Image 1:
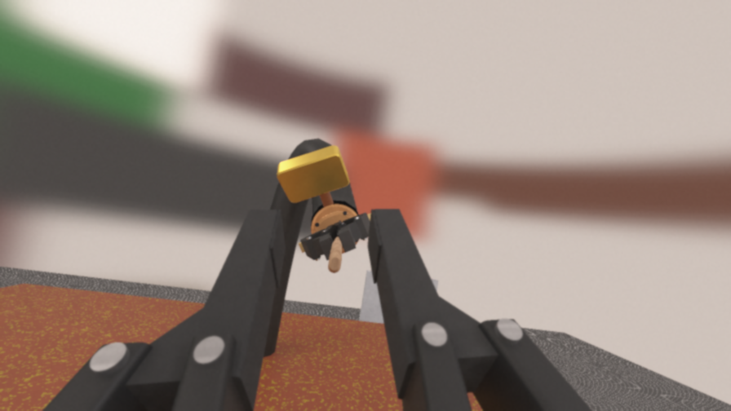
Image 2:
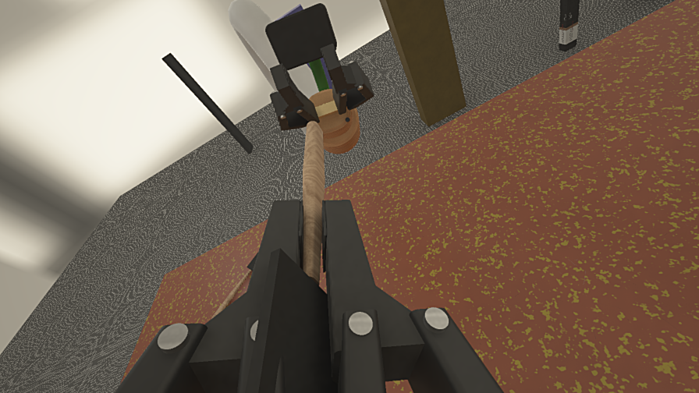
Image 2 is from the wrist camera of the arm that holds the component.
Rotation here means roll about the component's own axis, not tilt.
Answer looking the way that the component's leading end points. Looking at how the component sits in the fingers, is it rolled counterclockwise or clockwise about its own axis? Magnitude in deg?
32° counterclockwise

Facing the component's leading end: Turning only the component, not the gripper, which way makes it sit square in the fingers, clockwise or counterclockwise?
Counterclockwise

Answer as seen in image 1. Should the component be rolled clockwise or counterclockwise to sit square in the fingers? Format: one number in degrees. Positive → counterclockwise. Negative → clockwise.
32

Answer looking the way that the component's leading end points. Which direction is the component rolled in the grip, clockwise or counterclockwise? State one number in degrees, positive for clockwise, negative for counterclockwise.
-32
